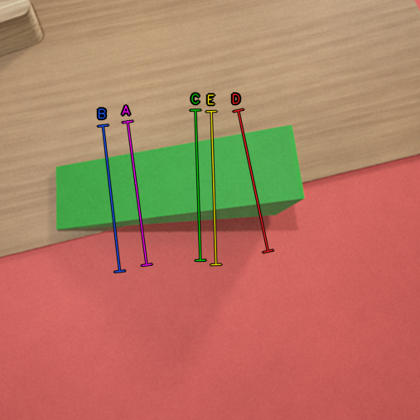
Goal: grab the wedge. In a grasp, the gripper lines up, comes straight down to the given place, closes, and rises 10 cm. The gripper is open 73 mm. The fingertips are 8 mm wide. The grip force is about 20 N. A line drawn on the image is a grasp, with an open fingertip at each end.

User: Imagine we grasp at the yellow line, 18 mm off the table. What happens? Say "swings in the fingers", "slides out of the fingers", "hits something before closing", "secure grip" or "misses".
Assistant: secure grip
